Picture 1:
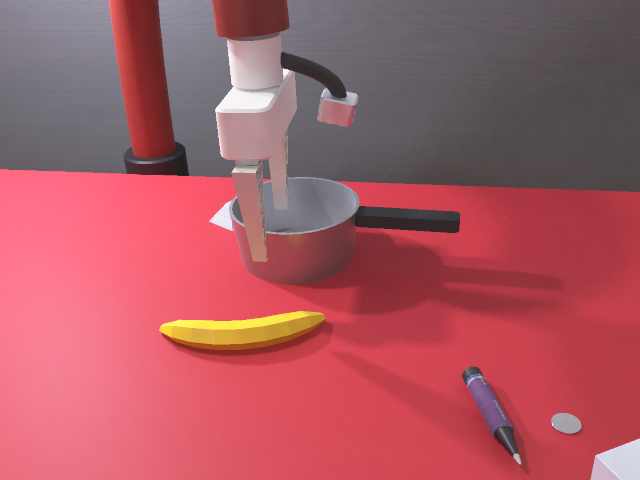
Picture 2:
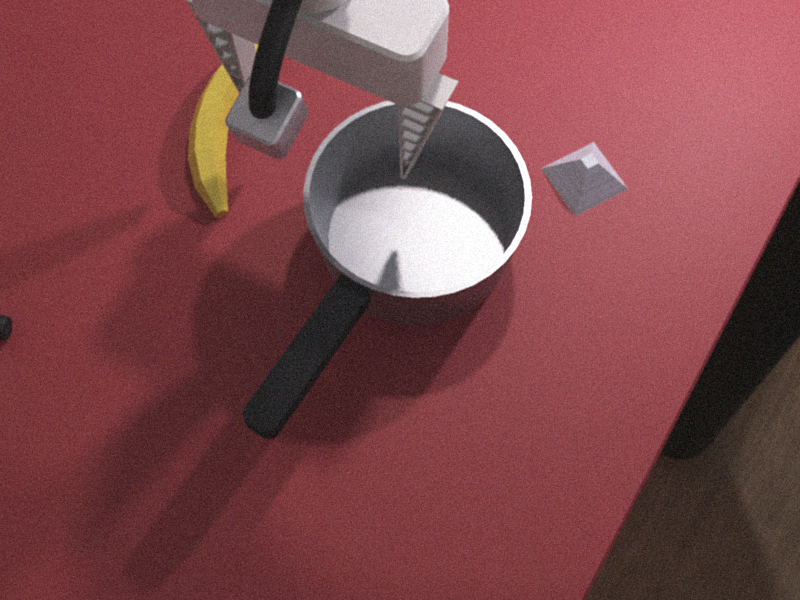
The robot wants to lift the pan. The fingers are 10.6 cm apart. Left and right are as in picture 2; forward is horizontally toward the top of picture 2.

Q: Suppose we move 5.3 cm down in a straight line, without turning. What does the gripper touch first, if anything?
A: Nothing
